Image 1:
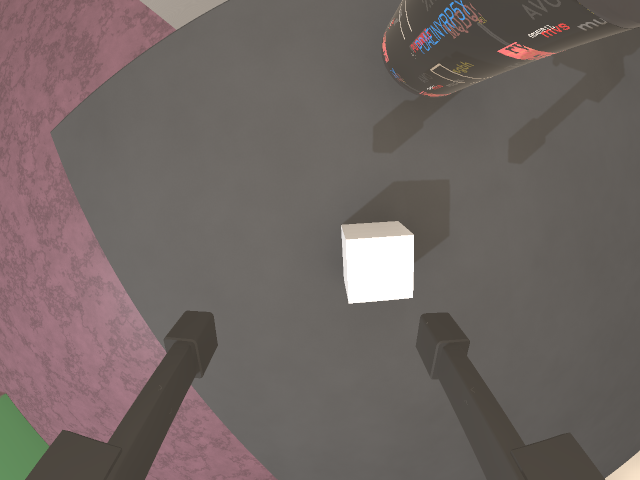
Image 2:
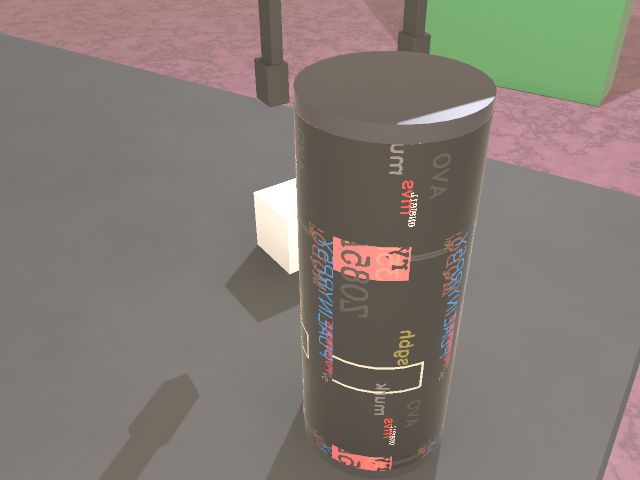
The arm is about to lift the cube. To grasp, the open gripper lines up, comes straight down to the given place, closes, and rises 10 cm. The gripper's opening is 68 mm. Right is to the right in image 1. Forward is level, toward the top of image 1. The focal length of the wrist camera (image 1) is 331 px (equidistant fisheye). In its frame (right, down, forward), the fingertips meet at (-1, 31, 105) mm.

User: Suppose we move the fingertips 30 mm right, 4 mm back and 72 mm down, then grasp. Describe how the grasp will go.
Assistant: It's held firmly, and lifts cleanly.

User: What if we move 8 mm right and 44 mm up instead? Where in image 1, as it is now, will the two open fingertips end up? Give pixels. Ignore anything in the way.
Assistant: (198, 425) and (491, 417)

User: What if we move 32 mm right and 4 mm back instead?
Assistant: (309, 342) and (495, 333)

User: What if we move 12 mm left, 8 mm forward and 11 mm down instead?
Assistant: (191, 293) and (379, 297)

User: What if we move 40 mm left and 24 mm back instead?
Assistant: (133, 373) and (299, 389)
